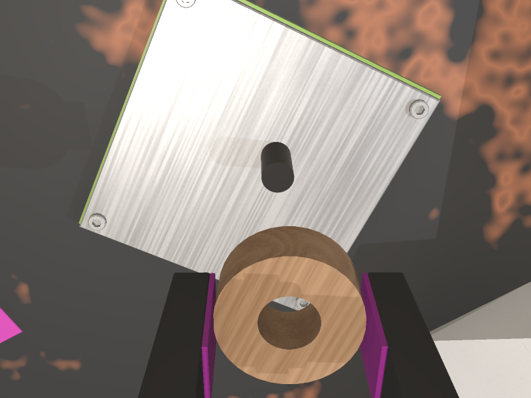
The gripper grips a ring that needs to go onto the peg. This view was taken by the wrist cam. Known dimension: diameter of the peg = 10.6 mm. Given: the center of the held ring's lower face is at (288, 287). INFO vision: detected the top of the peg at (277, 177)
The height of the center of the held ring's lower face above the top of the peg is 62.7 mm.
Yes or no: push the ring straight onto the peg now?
Yes. It's lined up and straight, so guide it straight on.
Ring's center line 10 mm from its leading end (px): (289, 313)
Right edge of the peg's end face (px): (294, 176)
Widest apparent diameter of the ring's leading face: 138 px
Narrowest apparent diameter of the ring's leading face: 118 px
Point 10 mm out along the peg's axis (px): (279, 190)
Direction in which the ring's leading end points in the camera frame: [0.02, -0.39, 0.92]
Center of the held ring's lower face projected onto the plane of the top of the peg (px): (278, 178)
